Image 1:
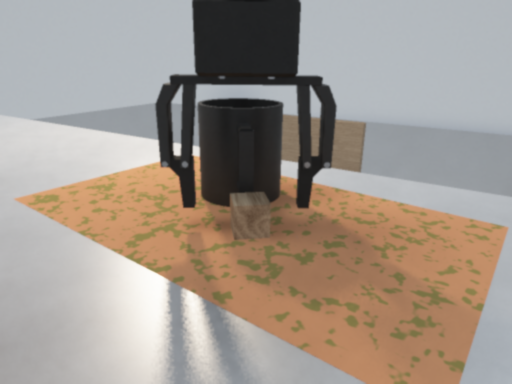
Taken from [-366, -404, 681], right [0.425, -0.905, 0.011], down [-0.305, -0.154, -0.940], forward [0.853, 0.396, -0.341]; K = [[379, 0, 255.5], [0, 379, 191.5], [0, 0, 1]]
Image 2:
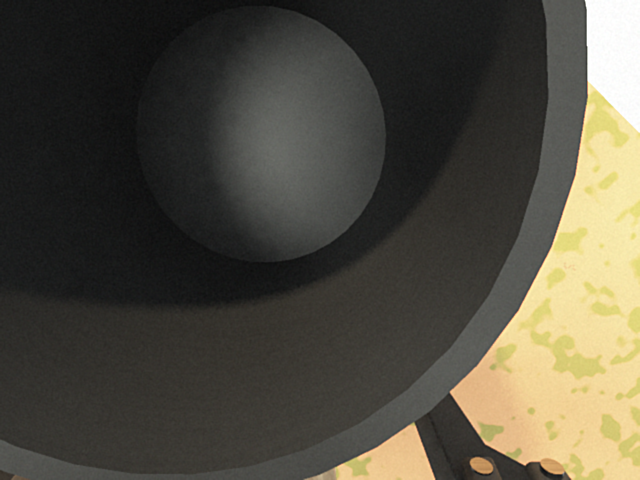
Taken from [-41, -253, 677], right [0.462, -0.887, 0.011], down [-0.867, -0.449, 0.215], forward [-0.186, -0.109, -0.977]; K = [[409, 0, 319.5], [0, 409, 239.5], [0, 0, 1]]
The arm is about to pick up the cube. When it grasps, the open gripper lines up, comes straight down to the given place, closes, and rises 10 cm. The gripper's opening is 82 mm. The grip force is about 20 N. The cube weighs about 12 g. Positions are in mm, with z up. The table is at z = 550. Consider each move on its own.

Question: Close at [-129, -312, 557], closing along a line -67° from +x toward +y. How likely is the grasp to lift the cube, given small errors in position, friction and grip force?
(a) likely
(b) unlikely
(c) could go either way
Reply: b

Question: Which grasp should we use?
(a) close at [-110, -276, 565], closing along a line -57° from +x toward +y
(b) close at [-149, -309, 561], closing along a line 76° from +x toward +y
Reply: (a)

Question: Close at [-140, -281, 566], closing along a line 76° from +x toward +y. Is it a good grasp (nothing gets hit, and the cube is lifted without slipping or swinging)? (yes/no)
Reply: no

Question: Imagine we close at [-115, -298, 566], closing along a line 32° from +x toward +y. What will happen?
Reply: A finger hits the mug on the way in.

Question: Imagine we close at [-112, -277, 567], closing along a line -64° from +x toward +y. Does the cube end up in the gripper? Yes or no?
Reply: Yes
